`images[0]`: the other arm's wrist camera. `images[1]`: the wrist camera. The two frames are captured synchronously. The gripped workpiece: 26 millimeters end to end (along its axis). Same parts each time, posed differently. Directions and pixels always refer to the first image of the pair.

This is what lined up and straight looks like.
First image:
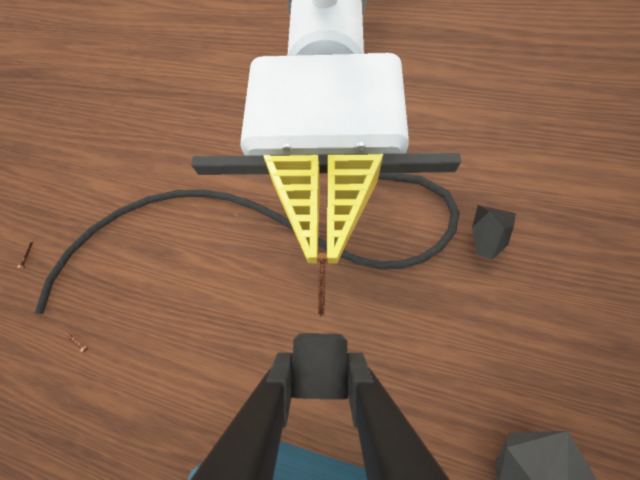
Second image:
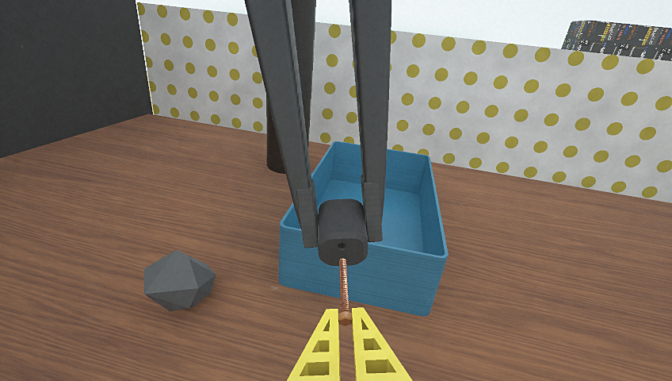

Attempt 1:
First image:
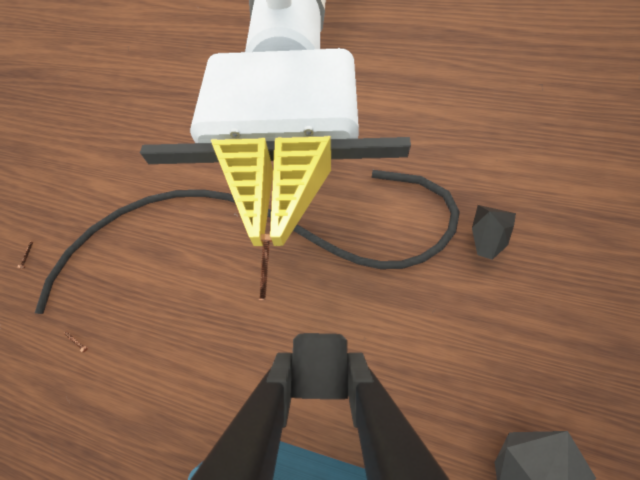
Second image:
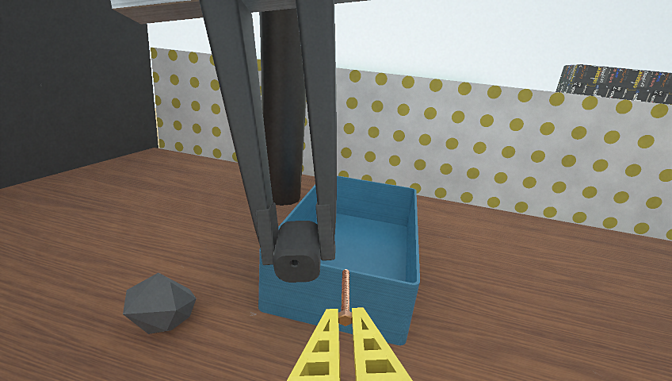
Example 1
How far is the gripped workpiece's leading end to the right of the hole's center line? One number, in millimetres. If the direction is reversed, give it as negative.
-23.9
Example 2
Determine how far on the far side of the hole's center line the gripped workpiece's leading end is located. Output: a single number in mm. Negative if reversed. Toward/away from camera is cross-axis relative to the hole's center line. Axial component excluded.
-3.4
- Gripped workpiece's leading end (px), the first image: x=262, y=299

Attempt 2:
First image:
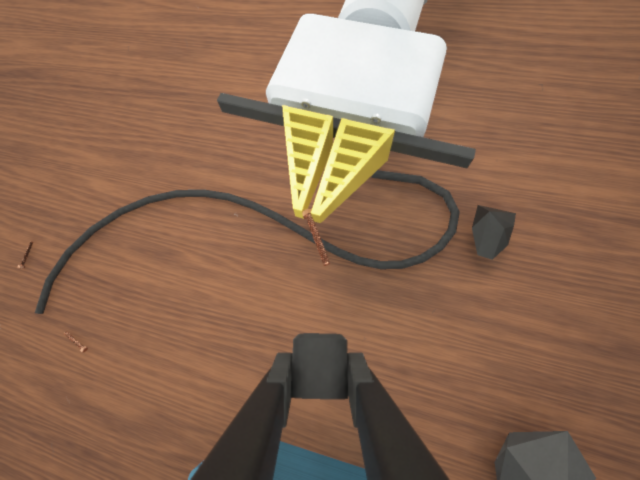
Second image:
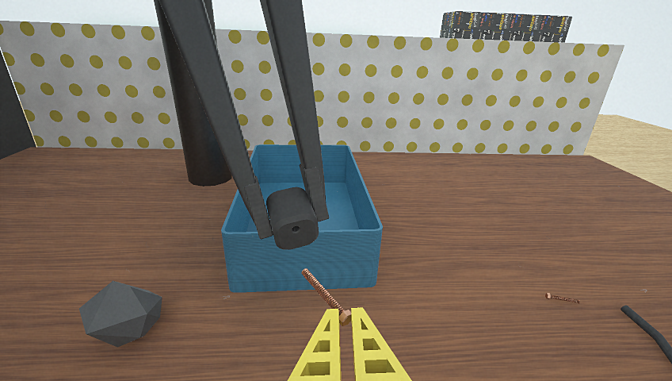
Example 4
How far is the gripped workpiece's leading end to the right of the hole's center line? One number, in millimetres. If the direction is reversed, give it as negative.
2.0
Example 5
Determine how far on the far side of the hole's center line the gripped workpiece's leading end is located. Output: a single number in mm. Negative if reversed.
-4.6
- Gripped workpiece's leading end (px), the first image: x=326, y=264

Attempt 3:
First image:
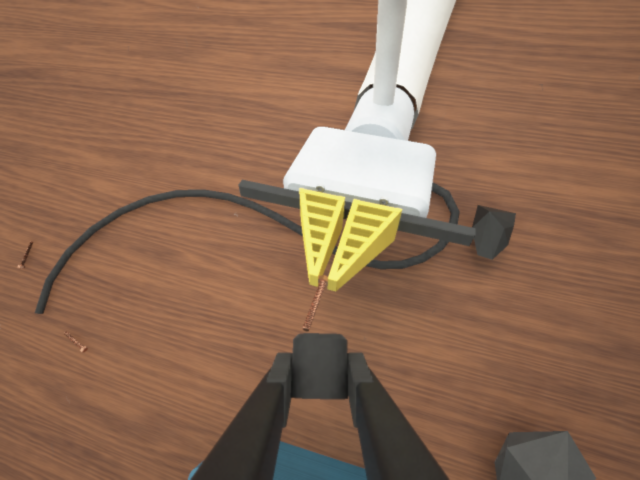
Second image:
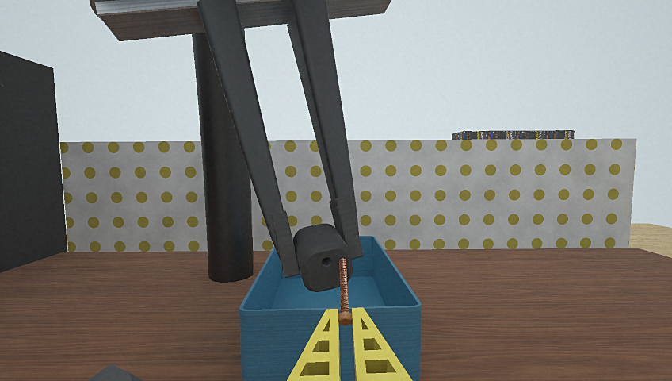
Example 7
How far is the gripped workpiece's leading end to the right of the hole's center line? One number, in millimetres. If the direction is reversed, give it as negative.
-6.2
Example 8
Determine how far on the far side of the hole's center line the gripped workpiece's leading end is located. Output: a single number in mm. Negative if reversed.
0.3
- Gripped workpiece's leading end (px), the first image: x=305, y=329
